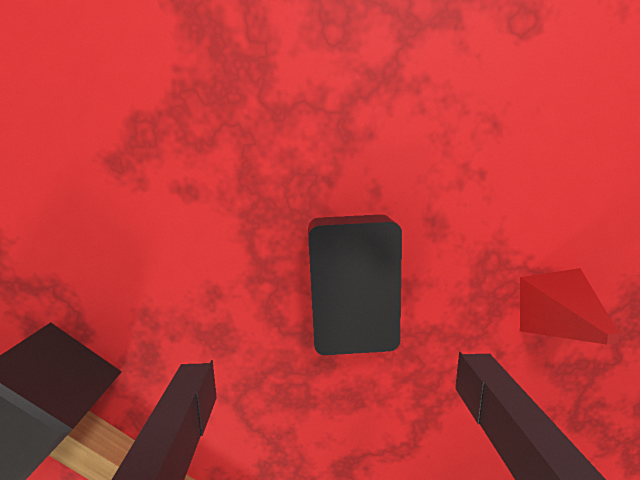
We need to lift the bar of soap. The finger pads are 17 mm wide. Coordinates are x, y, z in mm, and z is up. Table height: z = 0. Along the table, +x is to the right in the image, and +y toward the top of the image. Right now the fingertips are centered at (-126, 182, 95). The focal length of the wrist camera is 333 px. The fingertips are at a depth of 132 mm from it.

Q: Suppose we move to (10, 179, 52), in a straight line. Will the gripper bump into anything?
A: No.
